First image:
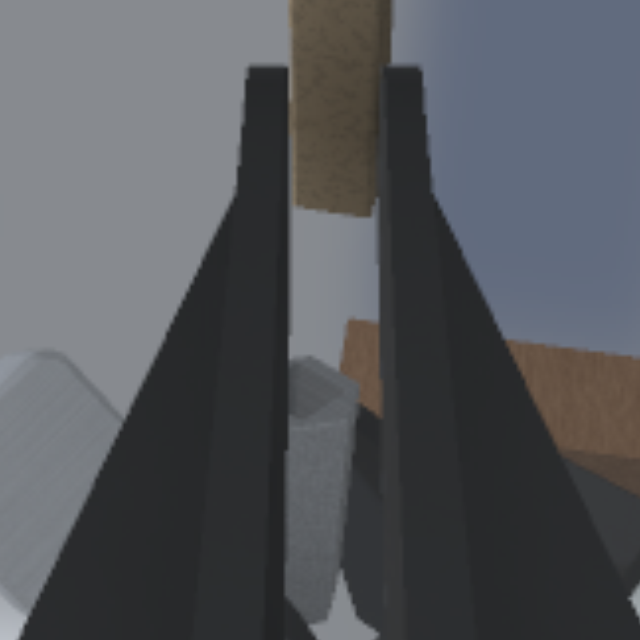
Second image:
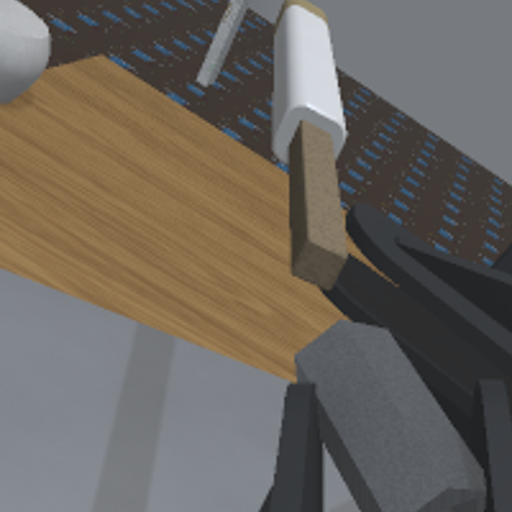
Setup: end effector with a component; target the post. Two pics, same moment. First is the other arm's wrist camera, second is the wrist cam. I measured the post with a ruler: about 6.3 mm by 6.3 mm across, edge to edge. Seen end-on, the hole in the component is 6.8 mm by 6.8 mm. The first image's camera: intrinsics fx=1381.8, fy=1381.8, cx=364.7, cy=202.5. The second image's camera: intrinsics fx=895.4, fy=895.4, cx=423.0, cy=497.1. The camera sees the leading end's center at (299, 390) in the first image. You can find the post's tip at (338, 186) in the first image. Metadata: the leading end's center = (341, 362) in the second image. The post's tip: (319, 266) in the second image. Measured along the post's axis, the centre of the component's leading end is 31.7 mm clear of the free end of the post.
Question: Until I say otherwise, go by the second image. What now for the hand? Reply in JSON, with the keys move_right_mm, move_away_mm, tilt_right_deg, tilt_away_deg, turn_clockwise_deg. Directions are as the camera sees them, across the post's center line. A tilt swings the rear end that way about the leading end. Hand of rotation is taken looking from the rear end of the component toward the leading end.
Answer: {"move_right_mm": -1.7, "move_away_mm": 3.1, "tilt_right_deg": -18, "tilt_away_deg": -11, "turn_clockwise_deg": 30}
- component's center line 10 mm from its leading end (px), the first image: (292, 470)
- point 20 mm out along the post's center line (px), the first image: (335, 329)
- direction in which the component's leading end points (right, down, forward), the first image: [0.09, -0.87, -0.49]
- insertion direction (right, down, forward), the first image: [0.03, -0.64, -0.77]
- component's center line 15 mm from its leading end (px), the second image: (395, 451)
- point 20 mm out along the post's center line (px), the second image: (325, 336)
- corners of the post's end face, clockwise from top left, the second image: (310, 241), (344, 257), (328, 289), (294, 274)
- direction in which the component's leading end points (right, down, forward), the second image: [-0.43, -0.70, 0.57]
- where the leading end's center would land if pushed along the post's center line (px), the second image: (329, 244)
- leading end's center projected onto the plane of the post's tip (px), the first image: (295, 178)
